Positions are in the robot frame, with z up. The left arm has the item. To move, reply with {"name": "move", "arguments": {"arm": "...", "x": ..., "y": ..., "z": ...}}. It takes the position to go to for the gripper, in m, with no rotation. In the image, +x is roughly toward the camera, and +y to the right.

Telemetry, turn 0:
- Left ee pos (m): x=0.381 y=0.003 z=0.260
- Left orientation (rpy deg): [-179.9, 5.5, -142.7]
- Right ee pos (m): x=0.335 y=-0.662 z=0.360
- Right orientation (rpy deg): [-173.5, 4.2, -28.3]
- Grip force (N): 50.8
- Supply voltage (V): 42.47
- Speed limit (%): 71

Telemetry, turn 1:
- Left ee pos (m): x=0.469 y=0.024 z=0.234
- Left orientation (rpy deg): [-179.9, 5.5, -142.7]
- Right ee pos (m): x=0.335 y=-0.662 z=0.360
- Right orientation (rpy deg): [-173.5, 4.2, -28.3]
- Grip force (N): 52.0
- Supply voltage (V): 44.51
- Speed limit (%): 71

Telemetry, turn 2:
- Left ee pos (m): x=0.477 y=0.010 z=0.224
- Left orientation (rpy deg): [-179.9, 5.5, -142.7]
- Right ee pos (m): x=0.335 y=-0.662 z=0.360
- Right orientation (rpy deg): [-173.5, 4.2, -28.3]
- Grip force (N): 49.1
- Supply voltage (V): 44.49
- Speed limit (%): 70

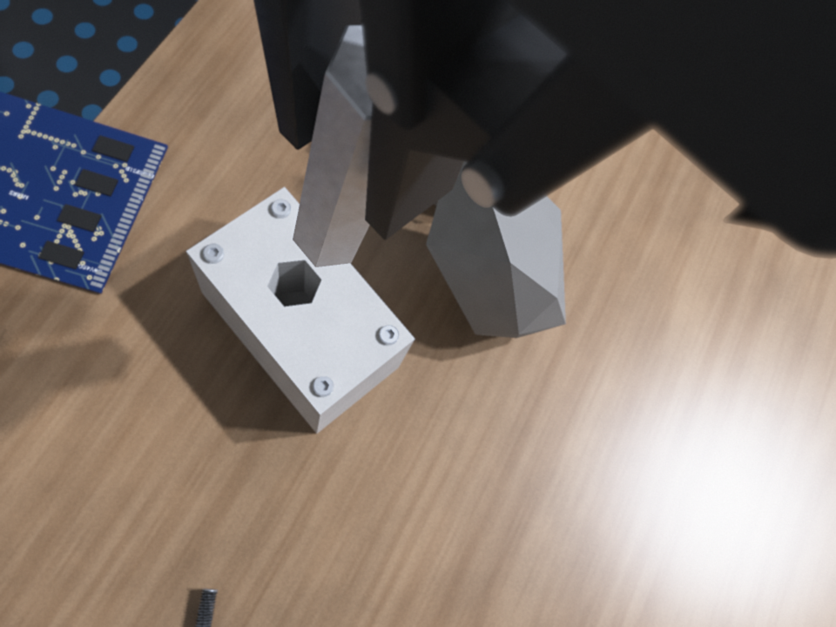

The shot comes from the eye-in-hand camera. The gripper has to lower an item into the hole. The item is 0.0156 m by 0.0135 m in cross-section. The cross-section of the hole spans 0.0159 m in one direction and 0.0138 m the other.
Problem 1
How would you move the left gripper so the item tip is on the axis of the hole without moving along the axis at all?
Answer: {"name": "move", "arguments": {"arm": "left", "x": 0.468, "y": 0.003, "z": 0.224}}
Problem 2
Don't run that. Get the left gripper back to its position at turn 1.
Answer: {"name": "move", "arguments": {"arm": "left", "x": 0.469, "y": 0.024, "z": 0.234}}
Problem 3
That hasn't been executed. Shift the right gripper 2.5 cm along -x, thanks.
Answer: {"name": "move", "arguments": {"arm": "right", "x": 0.310, "y": -0.662, "z": 0.360}}
